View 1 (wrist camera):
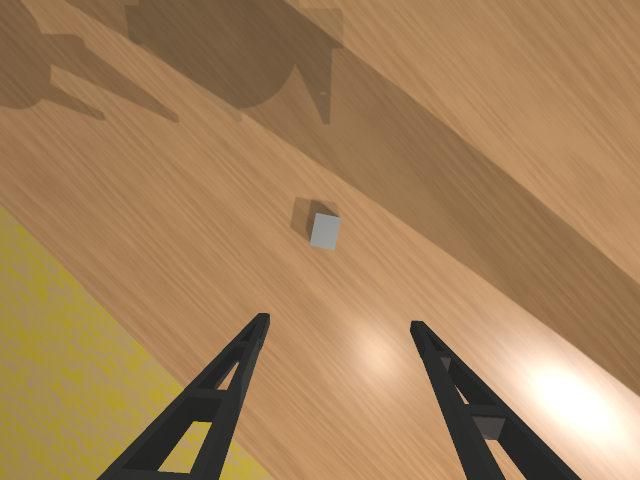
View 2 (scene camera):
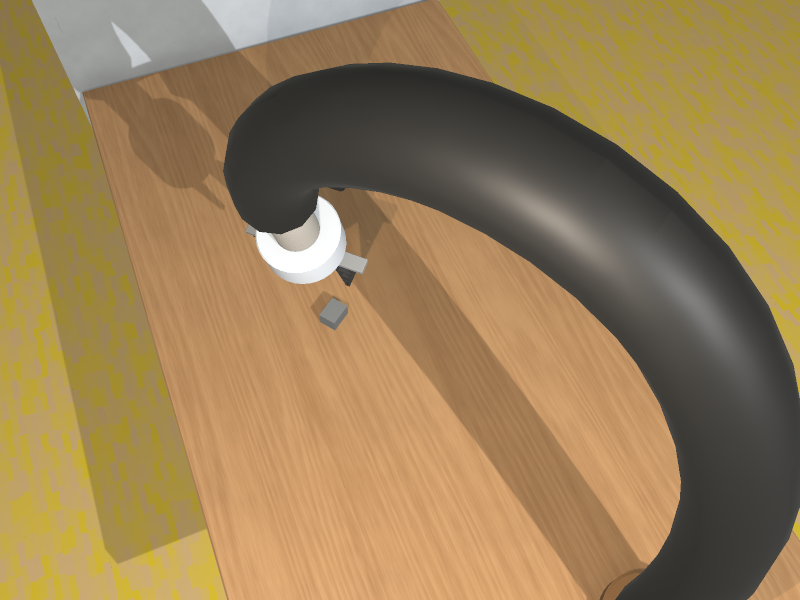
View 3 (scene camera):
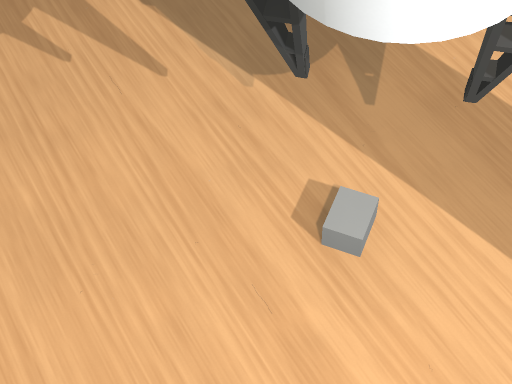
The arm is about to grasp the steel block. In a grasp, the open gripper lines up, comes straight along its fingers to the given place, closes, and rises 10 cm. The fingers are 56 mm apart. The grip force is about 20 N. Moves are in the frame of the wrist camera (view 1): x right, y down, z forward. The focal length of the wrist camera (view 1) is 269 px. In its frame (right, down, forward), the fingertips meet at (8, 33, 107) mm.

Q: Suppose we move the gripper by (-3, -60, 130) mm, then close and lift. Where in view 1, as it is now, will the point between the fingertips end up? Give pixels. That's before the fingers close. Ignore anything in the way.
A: (325, 209)

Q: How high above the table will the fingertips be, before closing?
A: 8 mm

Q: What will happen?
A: It slips out as the fingers close.

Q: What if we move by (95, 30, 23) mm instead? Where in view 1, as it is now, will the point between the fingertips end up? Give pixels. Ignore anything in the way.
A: (532, 369)

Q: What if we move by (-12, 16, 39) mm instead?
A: (313, 329)

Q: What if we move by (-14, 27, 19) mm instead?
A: (306, 366)

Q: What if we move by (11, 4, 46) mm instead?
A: (352, 304)

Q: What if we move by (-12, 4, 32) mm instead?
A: (312, 311)

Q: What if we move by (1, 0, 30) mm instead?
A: (338, 304)

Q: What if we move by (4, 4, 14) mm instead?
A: (347, 322)

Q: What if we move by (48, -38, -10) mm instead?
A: (473, 226)
